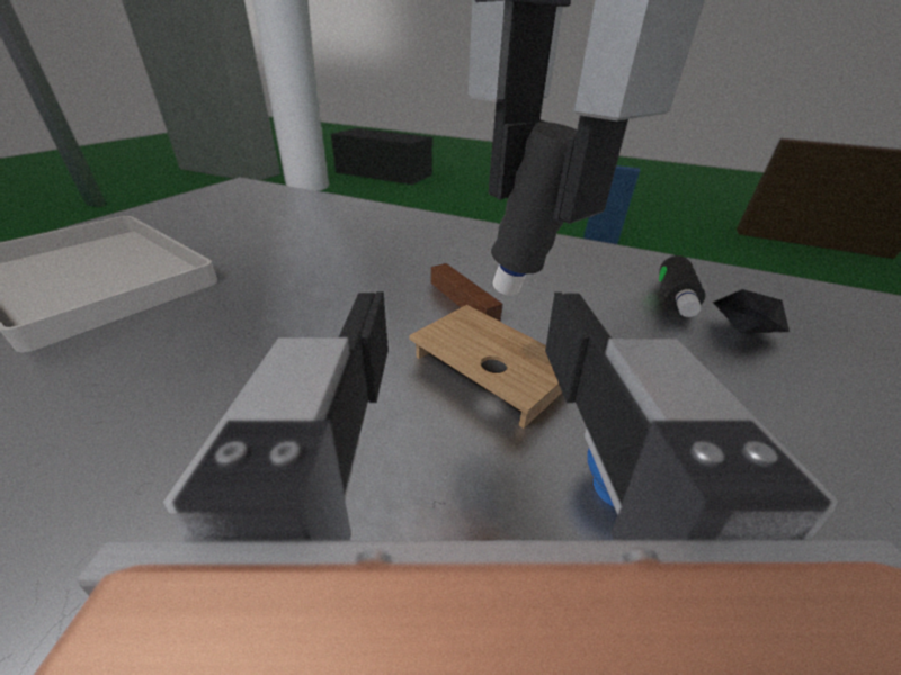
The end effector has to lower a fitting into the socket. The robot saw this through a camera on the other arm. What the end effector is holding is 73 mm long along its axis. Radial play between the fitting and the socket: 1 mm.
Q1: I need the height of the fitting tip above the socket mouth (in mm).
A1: 49

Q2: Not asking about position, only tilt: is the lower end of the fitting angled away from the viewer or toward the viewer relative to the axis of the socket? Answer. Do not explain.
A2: Away

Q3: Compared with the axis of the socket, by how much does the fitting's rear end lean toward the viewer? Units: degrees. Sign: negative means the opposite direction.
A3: 7

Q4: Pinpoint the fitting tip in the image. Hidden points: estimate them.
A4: (505, 286)

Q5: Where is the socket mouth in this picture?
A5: (494, 364)

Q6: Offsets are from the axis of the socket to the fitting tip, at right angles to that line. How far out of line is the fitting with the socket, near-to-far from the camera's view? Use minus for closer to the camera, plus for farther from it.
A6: +3 mm

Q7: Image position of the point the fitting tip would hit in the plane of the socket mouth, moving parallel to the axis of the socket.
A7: (495, 361)

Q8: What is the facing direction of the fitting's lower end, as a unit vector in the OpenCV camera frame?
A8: [-0.20, 0.68, 0.71]

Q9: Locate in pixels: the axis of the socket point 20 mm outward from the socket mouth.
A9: (498, 335)

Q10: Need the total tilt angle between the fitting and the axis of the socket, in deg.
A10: 13
